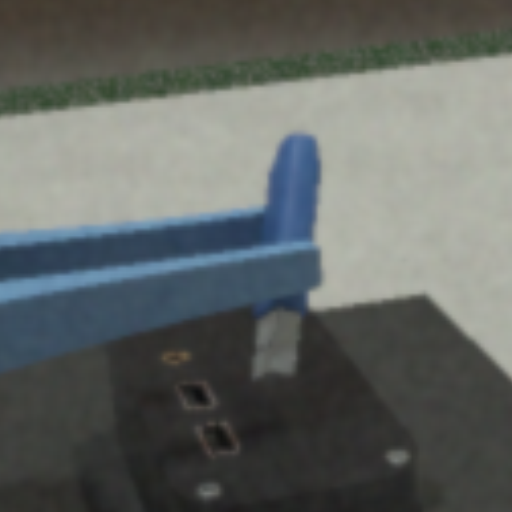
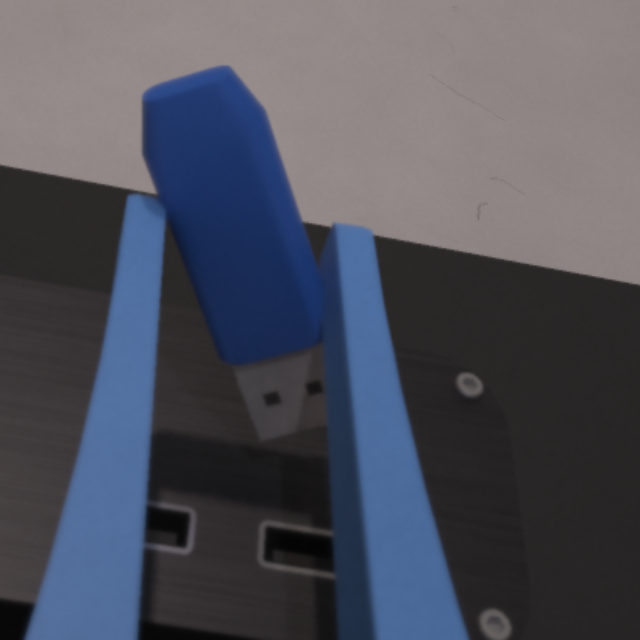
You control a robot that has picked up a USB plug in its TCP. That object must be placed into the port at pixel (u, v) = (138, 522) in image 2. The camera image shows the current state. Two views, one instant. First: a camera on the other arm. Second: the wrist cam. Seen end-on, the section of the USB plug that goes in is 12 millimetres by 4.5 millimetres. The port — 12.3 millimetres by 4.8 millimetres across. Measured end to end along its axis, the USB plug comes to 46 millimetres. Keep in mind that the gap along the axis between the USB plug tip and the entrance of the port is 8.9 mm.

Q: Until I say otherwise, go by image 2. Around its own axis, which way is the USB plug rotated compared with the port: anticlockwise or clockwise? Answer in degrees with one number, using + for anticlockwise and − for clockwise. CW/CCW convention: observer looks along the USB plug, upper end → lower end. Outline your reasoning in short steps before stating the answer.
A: Across its lower end, its midline runs from [259, 431] to [353, 408]
Matched to the port, that would run from [259, 429] to [353, 410]
So it's rolled about 4° anticlockwise
Answer: 4
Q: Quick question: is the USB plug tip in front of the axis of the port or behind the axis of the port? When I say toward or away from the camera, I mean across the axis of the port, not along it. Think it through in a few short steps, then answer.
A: Image 2: lower end at [306, 420], port at [138, 522]
Image 1: lower end at [272, 378], port at [196, 395]
Let g be the gap along the axis, d the offset away from image 2's camera, and s the offset to the right in image 2
s ≈ 15.3 mm
In image 2 it looks 16.3 mm out along the axis: 0.5 g + 0.86 d - 0.09 s = 16.3
In image 1 it looks 1.8 mm out along the axis: 0.92 g - 0.02 d - 0.4 s = 1.8
Solving: g = 8.9 mm, d = 15.4 mm
Answer: behind
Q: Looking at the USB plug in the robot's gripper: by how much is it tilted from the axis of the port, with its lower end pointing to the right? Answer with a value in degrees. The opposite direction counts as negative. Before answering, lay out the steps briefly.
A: Lower end at [306, 420]
30 mm back along its center line: [231, 209]
If it were straight, that would be at [370, 257]
The difference has a component of 147.2 px to the left
At about 9.11 px/mm, that's 147.2 / 9.11 = 16.2 mm
Its upper end leans asin(16.2 / 30) = 33° that way, so its lower end points to the right
Answer: 33
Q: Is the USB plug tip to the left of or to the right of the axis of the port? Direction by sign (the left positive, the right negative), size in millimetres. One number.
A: -15.3
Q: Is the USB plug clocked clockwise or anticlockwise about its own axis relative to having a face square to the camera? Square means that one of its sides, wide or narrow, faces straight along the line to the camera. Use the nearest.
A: clockwise
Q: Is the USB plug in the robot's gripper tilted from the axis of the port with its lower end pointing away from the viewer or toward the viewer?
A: toward
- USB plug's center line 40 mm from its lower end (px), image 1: [294, 171]
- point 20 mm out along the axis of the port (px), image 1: [185, 300]
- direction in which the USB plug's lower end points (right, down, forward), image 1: [-0.10, 0.99, -0.12]
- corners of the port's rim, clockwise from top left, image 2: [90, 496], [191, 512], [186, 549], [83, 532]
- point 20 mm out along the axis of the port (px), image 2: [162, 426]
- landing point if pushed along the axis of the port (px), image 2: [290, 460]
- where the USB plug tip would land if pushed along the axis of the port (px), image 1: [276, 421]
